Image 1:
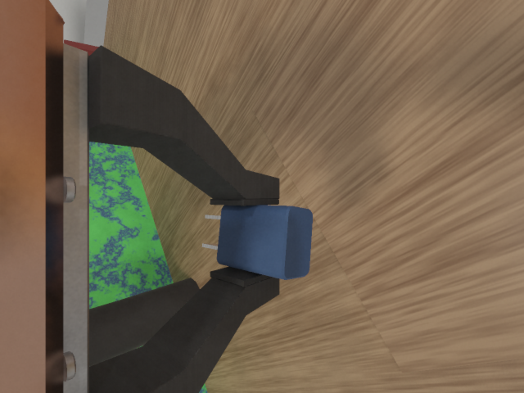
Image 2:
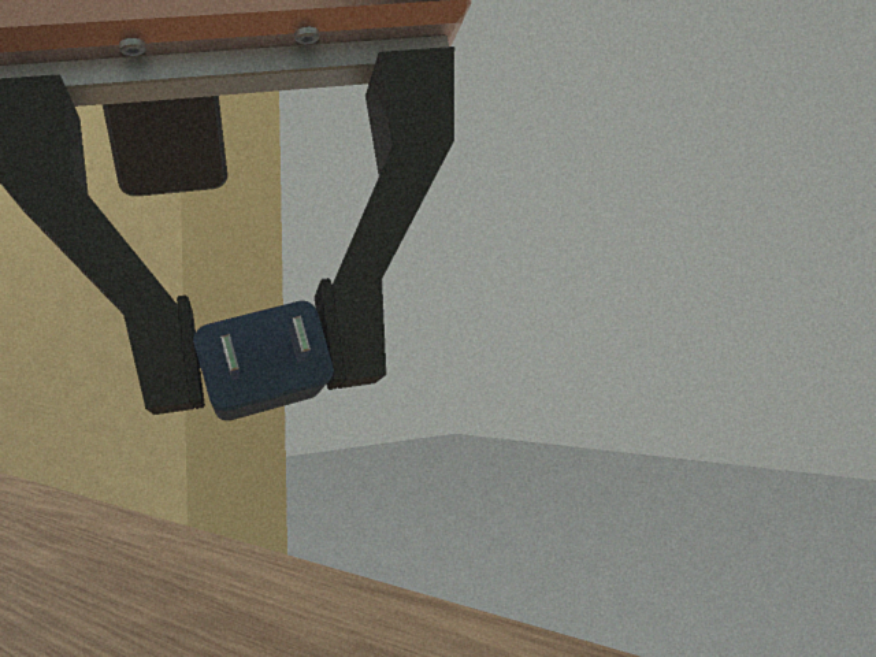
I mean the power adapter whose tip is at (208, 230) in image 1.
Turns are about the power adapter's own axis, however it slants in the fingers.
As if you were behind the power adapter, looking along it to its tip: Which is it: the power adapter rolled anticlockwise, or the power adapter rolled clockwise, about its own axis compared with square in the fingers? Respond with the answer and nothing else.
clockwise
